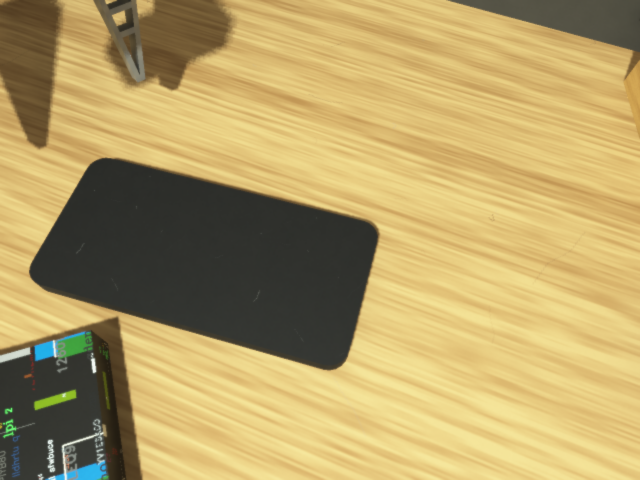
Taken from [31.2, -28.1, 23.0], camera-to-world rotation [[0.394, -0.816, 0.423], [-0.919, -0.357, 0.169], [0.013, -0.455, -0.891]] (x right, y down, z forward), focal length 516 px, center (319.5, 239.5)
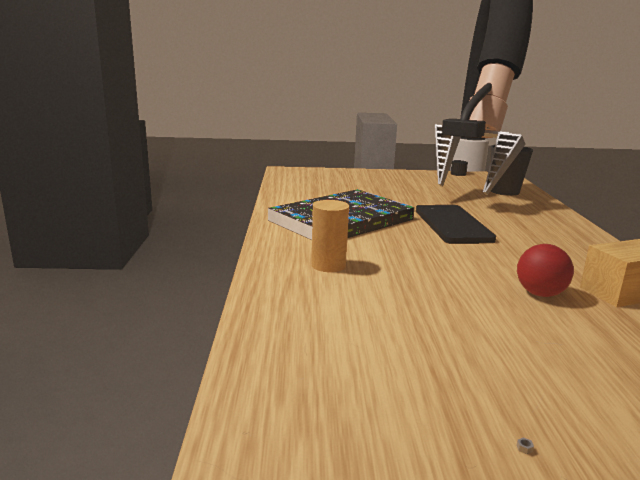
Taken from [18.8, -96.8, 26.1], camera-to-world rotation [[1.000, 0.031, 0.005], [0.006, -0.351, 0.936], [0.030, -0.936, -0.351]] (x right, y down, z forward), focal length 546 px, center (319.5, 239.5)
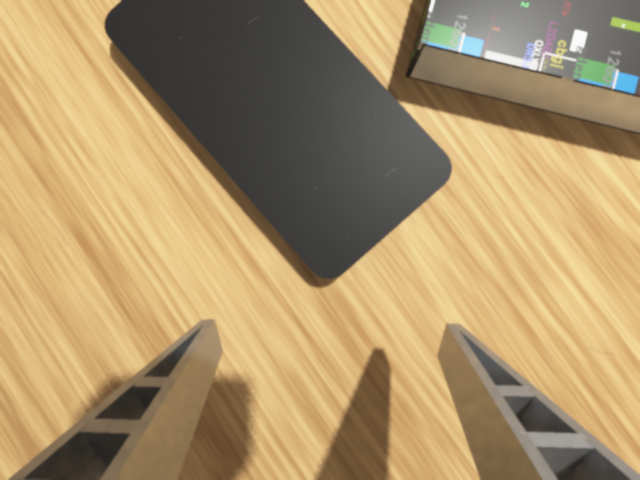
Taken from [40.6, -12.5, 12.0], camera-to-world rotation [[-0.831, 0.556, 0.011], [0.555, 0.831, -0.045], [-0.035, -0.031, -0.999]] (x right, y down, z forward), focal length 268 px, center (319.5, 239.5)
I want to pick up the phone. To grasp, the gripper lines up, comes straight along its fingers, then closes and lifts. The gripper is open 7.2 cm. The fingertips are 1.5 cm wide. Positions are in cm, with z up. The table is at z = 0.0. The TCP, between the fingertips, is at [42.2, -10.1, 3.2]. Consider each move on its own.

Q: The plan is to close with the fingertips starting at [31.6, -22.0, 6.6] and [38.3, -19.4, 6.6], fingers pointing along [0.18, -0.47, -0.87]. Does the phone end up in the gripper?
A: No.

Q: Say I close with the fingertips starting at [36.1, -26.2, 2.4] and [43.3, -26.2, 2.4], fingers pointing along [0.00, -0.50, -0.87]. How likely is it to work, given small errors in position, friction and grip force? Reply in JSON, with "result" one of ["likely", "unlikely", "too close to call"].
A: {"result": "unlikely"}

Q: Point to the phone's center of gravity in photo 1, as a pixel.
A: [208, 255]
